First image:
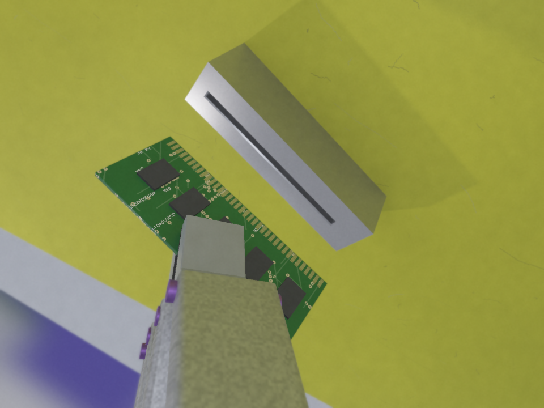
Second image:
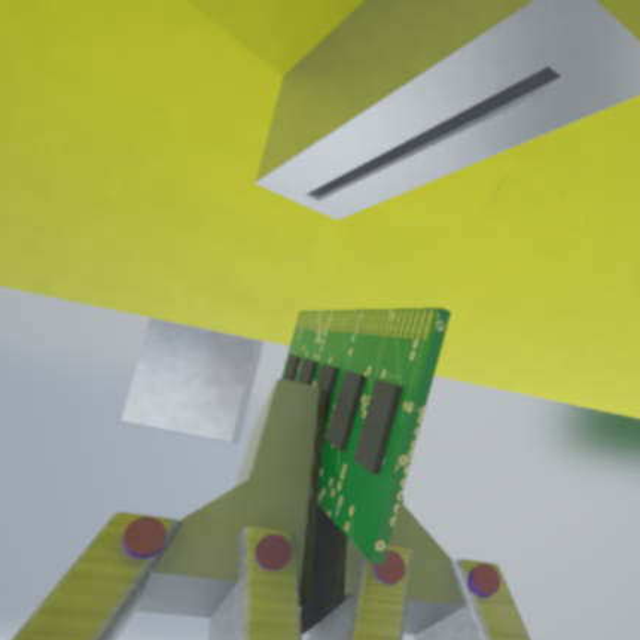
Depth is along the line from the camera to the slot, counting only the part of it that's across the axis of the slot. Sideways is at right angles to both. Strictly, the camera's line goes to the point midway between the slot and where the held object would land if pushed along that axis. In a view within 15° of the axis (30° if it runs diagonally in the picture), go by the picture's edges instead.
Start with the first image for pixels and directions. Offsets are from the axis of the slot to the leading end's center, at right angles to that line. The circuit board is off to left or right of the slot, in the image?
Right
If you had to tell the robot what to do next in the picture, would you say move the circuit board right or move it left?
I'd say move it left.
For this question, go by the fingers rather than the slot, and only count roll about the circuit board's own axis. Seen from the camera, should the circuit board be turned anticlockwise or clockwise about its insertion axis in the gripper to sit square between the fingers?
Anticlockwise
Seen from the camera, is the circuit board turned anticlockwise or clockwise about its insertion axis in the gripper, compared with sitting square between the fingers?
Clockwise
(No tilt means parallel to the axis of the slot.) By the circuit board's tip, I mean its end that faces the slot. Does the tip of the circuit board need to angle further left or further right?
Further left
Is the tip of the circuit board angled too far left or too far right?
Too far right
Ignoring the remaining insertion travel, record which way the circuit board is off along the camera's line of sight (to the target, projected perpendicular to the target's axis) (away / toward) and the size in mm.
Toward, 4 mm
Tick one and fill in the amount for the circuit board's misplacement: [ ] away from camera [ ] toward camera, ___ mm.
Toward camera, 4 mm
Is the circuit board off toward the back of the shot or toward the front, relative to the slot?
Toward the front
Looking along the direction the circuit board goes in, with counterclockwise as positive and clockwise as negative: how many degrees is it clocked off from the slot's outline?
11°
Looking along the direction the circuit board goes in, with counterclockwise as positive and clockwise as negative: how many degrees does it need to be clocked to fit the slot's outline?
-11°
